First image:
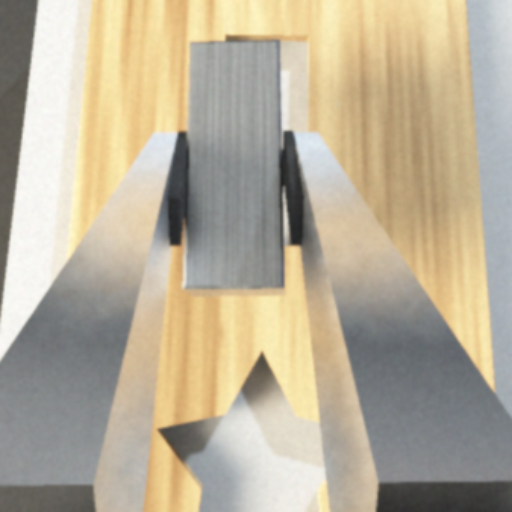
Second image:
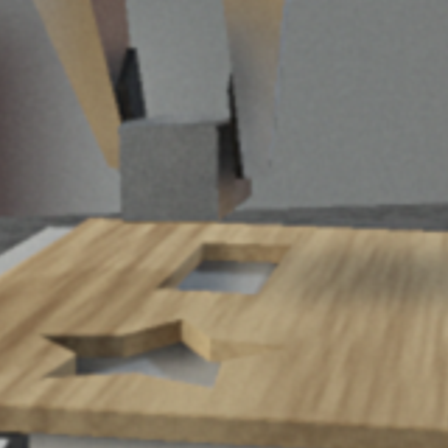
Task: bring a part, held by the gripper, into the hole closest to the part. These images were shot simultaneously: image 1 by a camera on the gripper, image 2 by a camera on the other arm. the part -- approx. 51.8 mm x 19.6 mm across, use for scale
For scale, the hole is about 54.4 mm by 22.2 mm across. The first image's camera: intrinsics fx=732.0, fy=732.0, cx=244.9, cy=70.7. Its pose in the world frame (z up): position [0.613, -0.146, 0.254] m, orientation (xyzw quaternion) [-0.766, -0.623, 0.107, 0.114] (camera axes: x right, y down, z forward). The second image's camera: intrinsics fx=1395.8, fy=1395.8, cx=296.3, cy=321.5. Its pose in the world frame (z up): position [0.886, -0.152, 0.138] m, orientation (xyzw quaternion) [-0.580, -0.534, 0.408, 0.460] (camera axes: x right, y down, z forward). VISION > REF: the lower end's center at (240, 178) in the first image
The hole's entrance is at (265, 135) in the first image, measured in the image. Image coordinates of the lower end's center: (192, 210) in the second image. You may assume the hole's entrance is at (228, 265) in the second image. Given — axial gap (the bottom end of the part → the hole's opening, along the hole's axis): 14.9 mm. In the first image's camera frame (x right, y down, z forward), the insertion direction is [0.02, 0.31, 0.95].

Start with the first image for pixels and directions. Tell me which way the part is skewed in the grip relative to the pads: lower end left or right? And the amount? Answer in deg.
right, 4 degrees
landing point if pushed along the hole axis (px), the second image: (192, 277)
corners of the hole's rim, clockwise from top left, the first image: (224, 34), (308, 35), (309, 246), (217, 244)
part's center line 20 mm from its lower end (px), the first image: (233, 156)
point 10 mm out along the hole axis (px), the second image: (228, 222)

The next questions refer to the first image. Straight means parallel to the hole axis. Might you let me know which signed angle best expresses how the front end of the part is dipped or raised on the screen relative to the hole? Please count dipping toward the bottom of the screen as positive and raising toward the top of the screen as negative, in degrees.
+3°

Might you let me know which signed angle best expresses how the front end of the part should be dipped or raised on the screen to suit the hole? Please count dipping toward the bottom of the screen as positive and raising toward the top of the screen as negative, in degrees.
-3°
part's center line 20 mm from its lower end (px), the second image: (189, 117)
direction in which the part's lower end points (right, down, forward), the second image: [0.01, 0.98, 0.19]

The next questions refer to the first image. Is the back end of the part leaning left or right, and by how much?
Left, 2°

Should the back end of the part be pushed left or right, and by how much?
Right, 2°

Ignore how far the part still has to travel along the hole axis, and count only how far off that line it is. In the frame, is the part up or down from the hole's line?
It's down from the line in the frame.

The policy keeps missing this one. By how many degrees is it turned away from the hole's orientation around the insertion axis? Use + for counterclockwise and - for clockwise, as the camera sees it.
2°

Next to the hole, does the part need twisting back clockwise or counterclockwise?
clockwise
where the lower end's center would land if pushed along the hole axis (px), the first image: (241, 188)
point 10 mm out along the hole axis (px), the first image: (265, 126)

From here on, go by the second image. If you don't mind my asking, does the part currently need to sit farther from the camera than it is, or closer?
farther

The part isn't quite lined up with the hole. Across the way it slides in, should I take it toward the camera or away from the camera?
away

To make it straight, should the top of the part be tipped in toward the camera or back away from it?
It should be tipped 4 degrees in toward the camera.

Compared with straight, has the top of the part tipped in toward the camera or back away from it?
It has tipped 4 degrees back away from the camera.
